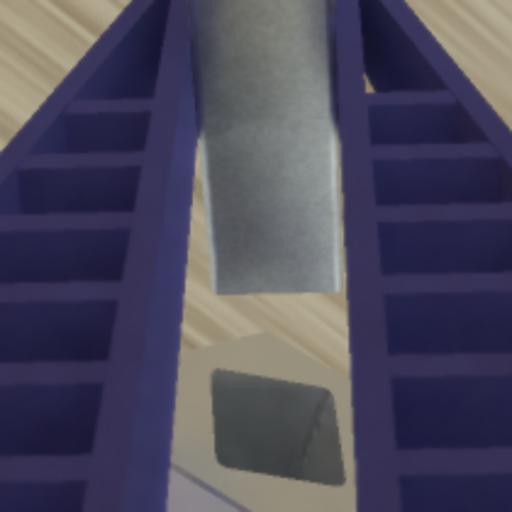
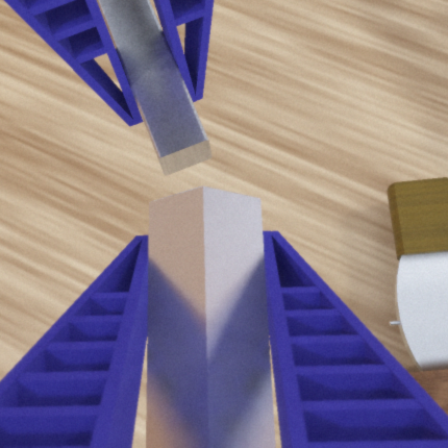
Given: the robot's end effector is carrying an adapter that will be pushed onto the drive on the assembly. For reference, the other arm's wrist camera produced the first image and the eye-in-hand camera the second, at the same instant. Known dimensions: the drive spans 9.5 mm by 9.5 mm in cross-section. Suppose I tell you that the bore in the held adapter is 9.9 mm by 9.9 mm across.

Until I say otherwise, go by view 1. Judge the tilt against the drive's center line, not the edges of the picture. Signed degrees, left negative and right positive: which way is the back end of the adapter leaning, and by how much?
-19°
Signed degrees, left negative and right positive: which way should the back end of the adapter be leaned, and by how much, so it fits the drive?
+19°
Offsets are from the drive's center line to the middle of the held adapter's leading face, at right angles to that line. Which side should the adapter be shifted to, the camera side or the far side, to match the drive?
The far side, 6 mm.
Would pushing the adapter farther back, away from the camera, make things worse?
No
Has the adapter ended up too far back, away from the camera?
No
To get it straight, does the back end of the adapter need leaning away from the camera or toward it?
Away from the camera
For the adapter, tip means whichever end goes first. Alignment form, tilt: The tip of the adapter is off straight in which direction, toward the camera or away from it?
The tip is off straight by 7° away from the camera.
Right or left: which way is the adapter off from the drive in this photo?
It's off to the left.
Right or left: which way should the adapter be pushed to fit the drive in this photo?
It should be pushed to the right.
